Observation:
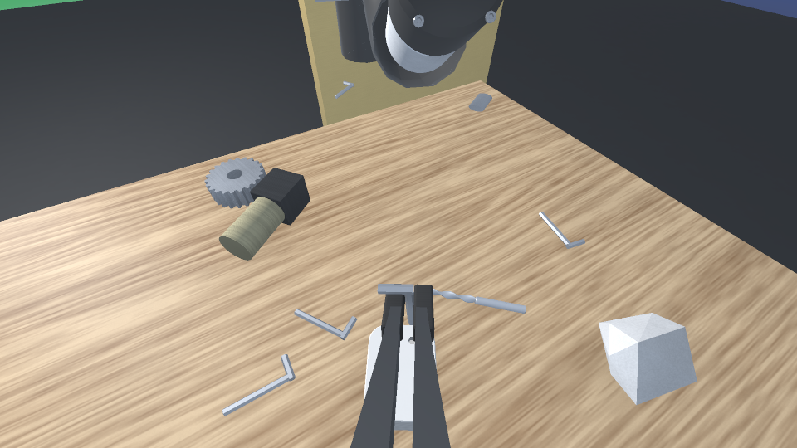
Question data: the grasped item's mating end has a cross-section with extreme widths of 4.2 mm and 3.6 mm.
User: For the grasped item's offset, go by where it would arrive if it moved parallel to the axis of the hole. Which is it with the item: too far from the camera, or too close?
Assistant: Too far from the camera, 2.6 mm.

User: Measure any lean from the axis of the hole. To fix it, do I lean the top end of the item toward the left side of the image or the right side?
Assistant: Right side

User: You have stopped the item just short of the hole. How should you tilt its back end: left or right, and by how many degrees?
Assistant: Right, 4°

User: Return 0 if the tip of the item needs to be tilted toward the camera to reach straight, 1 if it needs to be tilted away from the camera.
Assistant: 0

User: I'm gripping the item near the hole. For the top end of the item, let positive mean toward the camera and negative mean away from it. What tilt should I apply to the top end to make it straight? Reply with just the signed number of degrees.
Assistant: -4

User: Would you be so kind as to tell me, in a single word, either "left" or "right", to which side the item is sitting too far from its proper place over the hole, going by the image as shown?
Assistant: left

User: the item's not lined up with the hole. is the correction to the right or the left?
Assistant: to the right
